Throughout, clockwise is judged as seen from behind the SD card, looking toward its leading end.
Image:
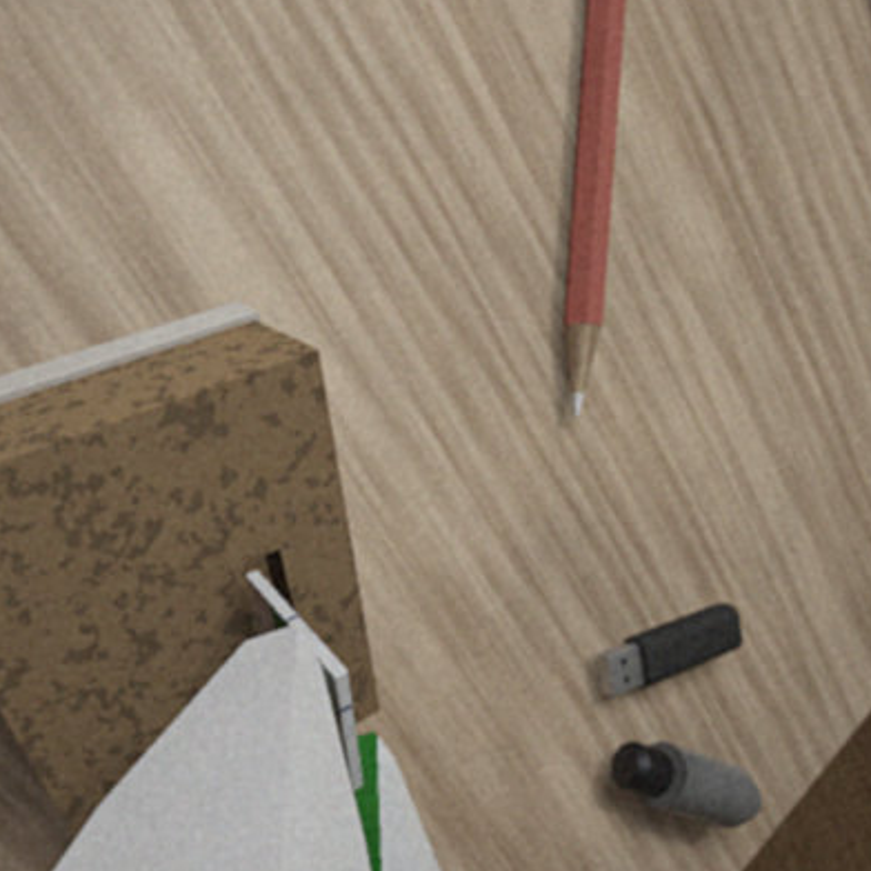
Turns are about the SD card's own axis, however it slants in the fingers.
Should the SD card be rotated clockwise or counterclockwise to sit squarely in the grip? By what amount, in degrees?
counterclockwise, 19.9°
